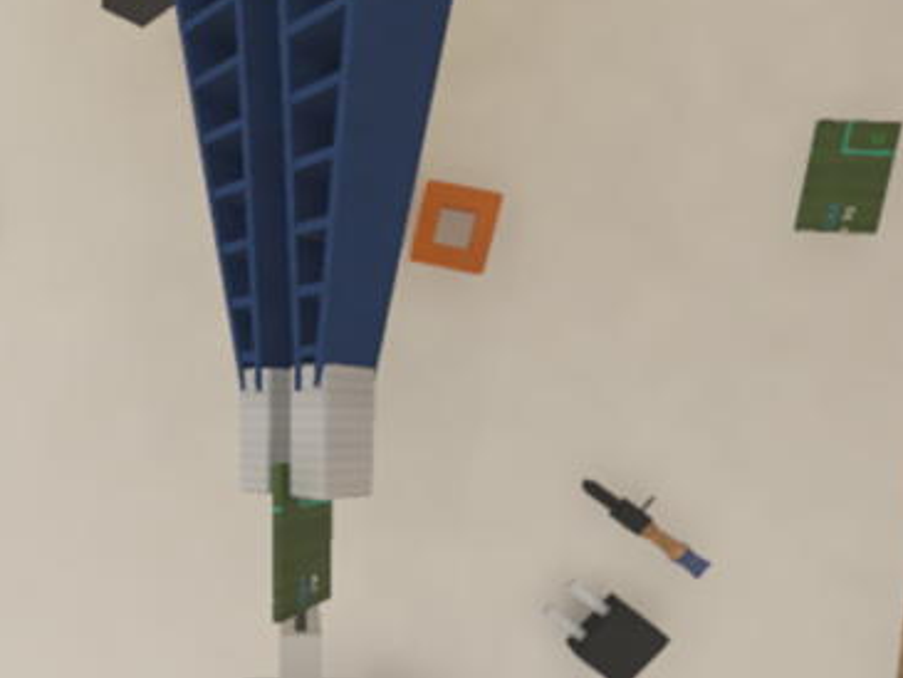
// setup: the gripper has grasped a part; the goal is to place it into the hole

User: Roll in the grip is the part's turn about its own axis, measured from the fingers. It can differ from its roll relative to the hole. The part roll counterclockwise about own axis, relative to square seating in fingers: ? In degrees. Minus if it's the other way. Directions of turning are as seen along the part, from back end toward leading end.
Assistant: 17
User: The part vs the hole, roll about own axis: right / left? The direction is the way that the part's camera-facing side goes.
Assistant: Left
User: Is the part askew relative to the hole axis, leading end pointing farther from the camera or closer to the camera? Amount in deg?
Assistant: 0 deg
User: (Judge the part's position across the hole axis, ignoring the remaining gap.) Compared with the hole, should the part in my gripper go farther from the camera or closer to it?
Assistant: It should go farther from the camera.
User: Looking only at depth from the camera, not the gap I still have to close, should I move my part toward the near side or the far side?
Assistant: Toward the far side.
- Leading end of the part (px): (303, 609)
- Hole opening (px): (301, 615)
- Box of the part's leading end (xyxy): [272, 597, 331, 624]
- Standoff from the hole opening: 2.4 mm
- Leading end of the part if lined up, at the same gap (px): (301, 605)
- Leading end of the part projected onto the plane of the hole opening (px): (303, 620)
